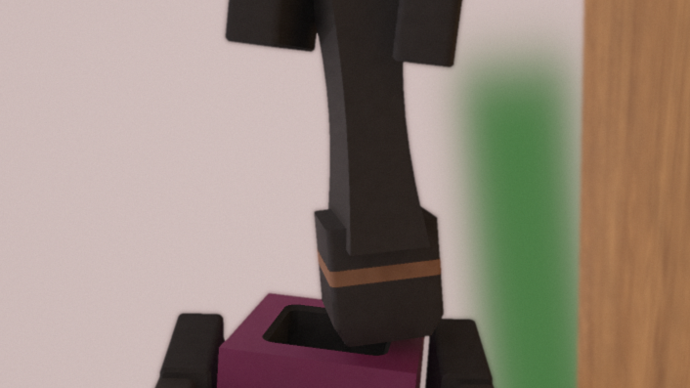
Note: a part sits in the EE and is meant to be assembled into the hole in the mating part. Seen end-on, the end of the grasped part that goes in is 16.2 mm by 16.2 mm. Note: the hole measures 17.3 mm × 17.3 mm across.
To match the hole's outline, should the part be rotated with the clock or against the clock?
with
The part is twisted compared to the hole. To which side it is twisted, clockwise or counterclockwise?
Counterclockwise
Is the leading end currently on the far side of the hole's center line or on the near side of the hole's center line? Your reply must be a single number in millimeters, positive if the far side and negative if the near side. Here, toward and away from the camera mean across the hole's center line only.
-1.5
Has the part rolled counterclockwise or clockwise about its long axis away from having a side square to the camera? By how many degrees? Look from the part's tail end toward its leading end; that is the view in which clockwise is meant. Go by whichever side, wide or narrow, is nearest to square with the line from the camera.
Counterclockwise, 10 degrees
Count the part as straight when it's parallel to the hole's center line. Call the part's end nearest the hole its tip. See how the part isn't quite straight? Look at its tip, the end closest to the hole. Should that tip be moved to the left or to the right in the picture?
Left
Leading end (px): [381, 327]
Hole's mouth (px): [332, 327]
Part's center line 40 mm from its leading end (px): [360, 65]
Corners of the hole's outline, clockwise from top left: [291, 304], [393, 317], [381, 354], [265, 339]
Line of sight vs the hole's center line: 71 degrees
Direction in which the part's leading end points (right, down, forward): [0.09, 0.99, 0.14]
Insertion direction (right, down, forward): [-0.07, 0.99, 0.14]
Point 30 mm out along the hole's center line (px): [346, 136]
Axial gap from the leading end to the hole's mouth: 1.3 mm
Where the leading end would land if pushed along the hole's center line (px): [380, 335]
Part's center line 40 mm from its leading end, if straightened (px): [402, 65]
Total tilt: 9 degrees
